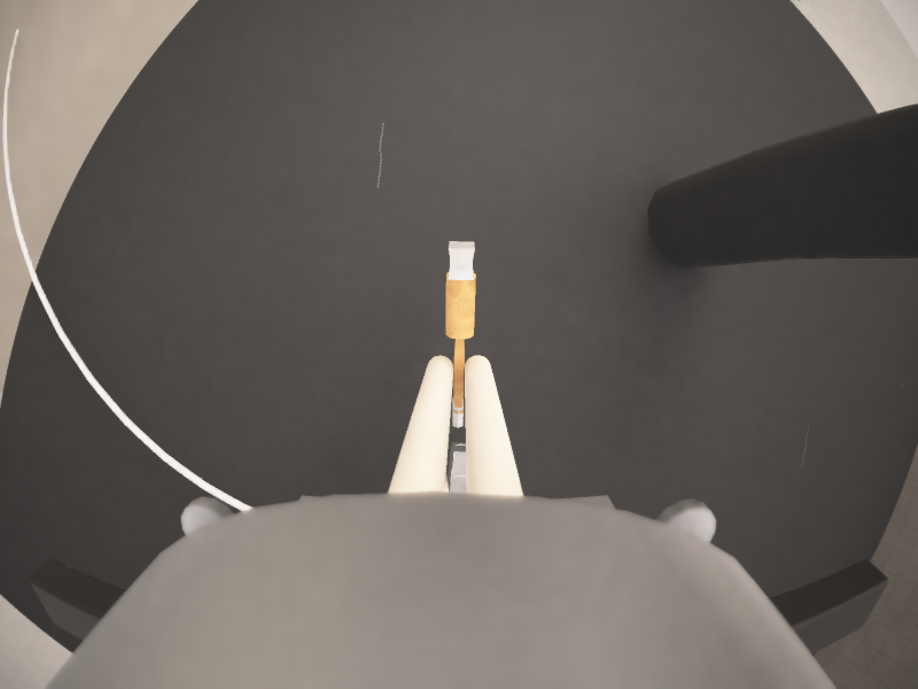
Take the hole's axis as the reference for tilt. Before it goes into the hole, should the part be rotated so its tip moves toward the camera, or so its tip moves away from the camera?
It should be rotated so its tip moves toward the camera.
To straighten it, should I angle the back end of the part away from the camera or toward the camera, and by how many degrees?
Away from the camera, 13 degrees
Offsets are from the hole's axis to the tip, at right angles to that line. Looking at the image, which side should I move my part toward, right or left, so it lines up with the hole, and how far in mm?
Right, 3 mm
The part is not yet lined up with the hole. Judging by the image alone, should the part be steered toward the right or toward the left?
Toward the right
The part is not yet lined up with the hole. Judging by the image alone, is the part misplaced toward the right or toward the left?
Toward the left
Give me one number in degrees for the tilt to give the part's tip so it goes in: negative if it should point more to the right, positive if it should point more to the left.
+4°
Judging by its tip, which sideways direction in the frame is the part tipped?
Right
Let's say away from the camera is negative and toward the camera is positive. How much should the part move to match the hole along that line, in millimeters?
-2 mm
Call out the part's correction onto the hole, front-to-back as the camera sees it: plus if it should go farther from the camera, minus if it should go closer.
+2 mm
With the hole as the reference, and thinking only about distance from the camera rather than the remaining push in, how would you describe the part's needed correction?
Further from the camera
